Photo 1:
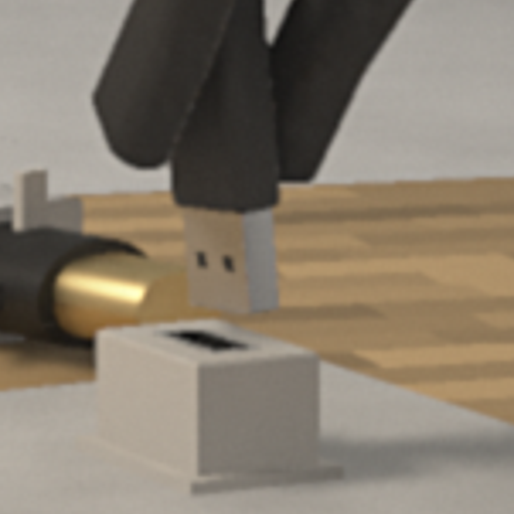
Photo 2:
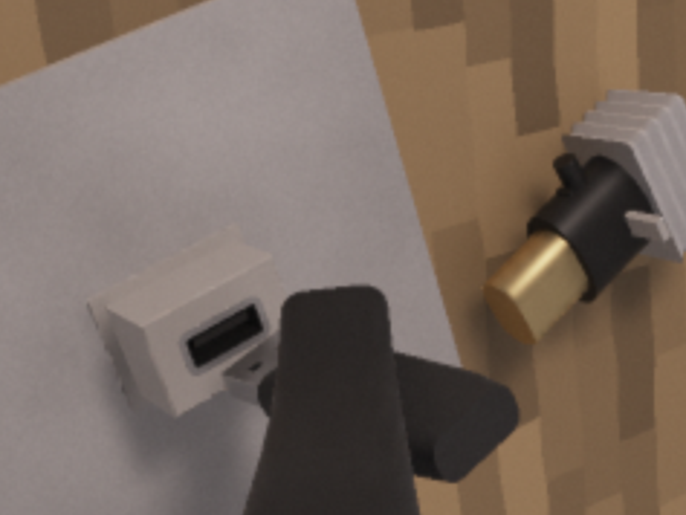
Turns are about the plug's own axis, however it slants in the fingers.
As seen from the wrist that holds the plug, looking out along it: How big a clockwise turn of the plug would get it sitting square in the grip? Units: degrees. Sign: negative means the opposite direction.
12
